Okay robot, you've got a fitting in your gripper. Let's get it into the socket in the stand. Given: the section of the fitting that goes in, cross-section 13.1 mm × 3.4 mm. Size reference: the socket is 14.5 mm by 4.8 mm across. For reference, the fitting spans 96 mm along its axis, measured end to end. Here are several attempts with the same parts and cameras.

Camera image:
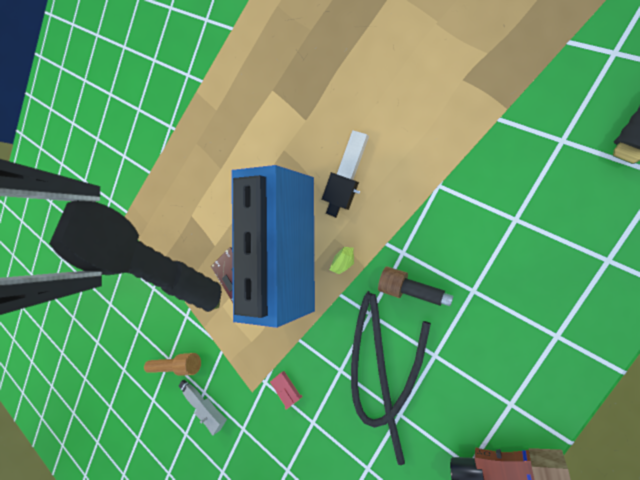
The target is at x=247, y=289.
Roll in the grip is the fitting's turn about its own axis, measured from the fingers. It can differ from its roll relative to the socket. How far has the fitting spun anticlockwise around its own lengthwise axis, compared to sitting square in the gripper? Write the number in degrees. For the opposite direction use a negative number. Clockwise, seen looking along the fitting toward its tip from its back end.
+10

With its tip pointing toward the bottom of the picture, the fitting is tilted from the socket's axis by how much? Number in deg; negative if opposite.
+26

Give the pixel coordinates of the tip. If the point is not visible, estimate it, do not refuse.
x=218, y=300

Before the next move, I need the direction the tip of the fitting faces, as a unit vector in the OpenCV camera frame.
[0.38, 0.45, 0.81]

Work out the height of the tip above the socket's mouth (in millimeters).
27.9 mm

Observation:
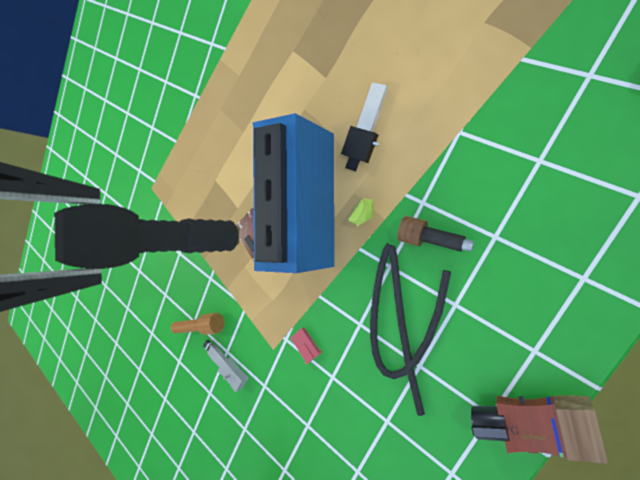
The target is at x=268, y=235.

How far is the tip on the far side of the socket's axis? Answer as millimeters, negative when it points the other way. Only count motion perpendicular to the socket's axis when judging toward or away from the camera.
0.0

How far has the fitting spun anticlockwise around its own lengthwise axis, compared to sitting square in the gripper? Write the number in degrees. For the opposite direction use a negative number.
0

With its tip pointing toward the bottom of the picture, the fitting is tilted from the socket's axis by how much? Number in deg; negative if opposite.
0

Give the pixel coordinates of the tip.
x=237, y=235

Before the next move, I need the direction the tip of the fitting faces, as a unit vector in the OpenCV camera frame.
[0.50, -0.01, 0.87]

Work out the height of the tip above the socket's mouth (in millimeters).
29.8 mm

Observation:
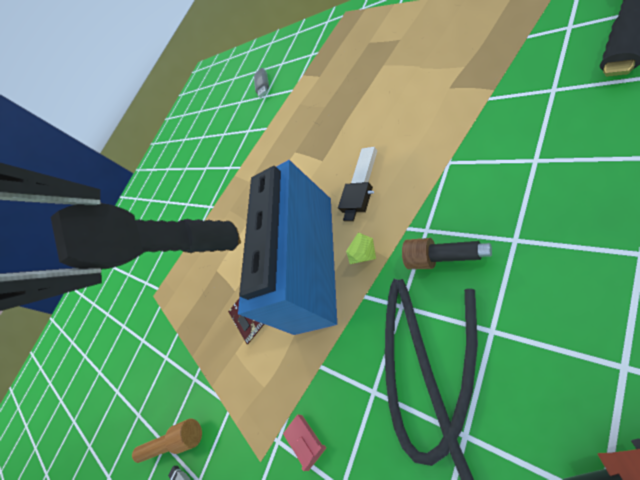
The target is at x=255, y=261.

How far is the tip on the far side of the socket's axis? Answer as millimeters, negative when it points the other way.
+11.7

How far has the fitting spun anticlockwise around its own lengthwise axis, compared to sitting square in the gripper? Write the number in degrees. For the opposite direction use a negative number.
+20

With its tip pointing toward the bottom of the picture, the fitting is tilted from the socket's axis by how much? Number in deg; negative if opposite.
-21

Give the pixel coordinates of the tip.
x=237, y=235

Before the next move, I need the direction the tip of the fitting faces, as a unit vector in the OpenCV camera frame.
[0.50, -0.01, 0.87]

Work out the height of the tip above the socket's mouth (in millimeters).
12.6 mm

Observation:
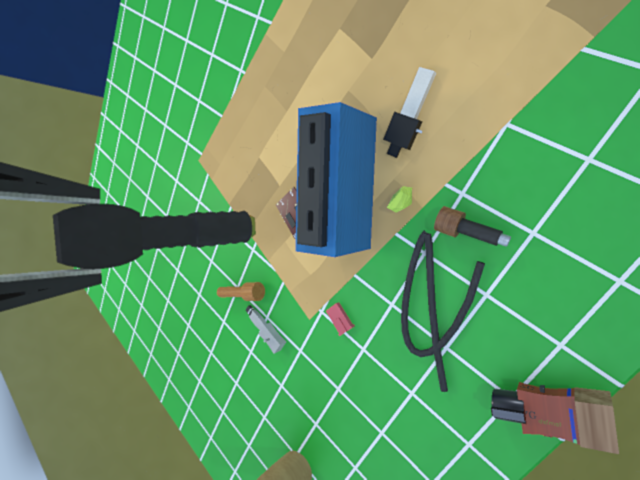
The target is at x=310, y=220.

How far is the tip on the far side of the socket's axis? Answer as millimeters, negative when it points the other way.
-3.2

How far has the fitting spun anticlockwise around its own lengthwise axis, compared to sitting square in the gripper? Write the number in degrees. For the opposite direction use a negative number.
-1

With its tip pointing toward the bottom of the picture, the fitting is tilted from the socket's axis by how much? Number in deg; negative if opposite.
+1

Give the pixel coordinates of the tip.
x=254, y=226

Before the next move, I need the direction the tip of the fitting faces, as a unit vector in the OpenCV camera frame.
[0.63, -0.08, 0.77]

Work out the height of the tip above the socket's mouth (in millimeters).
58.8 mm

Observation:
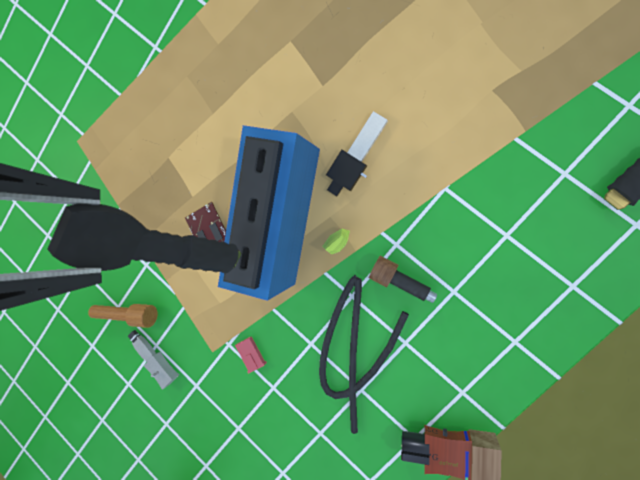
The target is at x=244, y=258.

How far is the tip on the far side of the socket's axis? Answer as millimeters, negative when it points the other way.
-0.2

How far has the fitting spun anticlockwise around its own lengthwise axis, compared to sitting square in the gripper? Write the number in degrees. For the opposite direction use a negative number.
-26

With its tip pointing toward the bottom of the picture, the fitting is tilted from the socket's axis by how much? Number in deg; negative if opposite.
+16

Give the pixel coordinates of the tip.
x=236, y=259

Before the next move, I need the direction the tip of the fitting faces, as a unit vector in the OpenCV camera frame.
[0.49, 0.16, 0.86]

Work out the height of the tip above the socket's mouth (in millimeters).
10.2 mm

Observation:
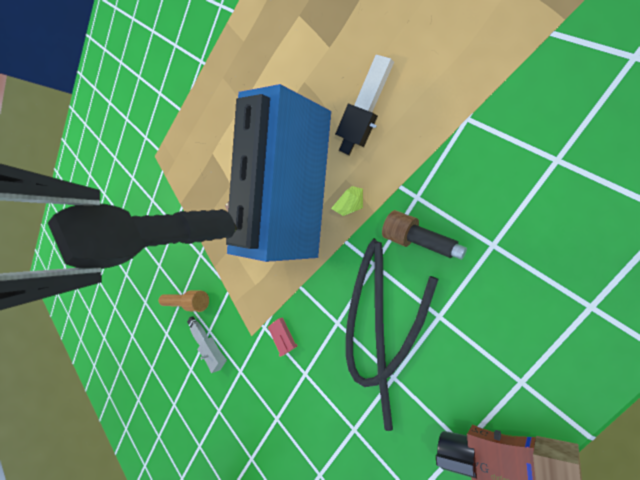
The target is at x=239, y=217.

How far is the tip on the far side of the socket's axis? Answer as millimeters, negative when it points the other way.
-0.5

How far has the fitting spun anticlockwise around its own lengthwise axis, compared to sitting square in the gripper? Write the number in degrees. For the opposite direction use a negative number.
+30

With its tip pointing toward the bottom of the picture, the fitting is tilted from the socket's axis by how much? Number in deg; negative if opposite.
-5

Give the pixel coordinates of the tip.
x=232, y=222

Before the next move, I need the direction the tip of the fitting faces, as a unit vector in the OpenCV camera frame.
[0.46, -0.11, 0.88]

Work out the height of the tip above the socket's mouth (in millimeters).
5.9 mm

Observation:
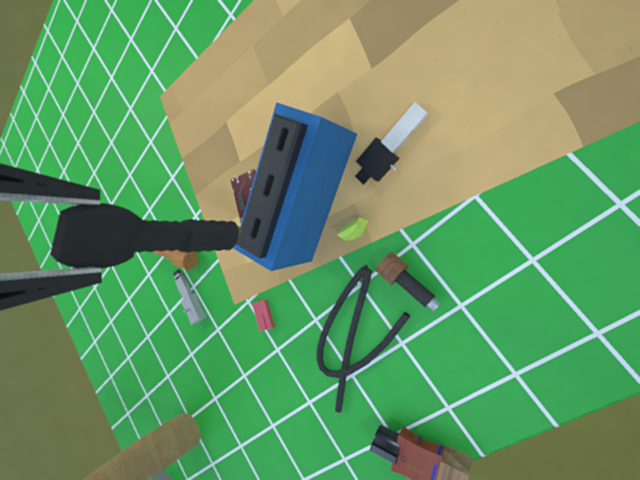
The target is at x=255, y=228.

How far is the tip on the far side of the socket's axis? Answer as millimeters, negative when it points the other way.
-7.7

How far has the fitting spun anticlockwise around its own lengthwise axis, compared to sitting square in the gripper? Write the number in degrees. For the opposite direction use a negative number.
-27

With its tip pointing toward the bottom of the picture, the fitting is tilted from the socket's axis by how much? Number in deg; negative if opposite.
+3

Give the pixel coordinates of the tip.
x=237, y=235

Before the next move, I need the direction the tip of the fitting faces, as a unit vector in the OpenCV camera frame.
[0.50, -0.01, 0.87]

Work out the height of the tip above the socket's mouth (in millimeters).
25.9 mm

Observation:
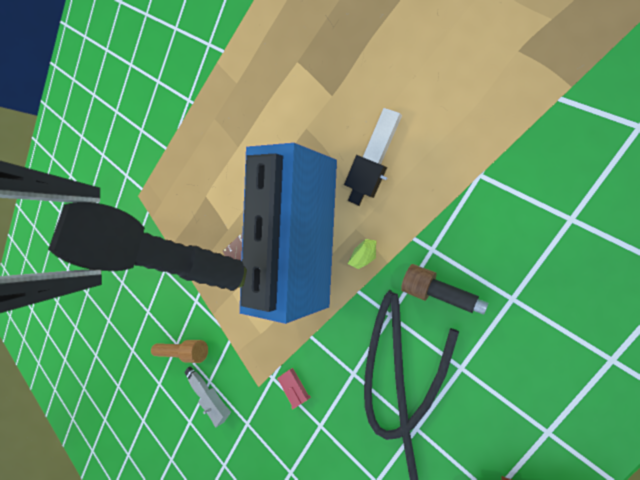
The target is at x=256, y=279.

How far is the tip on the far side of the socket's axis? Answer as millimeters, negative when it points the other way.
+2.0

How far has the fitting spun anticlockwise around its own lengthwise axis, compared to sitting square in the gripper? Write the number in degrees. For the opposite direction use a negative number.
+1

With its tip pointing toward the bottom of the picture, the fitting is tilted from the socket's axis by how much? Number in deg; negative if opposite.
+18

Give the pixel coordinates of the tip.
x=244, y=277

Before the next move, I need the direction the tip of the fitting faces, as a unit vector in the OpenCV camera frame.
[0.56, 0.28, 0.78]

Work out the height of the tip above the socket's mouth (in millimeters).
7.8 mm
